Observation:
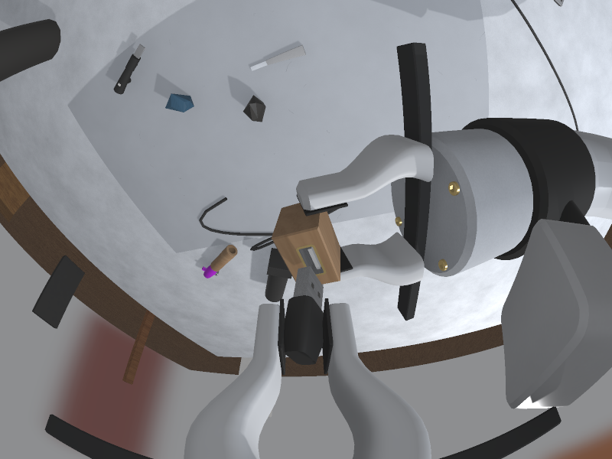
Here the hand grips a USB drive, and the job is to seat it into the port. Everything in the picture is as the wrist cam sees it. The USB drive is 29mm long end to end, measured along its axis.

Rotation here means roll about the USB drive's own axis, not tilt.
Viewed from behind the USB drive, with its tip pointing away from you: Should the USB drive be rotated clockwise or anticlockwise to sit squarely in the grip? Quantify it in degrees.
clockwise, 25°
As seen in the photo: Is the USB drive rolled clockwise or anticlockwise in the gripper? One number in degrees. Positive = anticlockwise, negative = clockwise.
25
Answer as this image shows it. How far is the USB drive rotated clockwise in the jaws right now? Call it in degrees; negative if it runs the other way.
-25
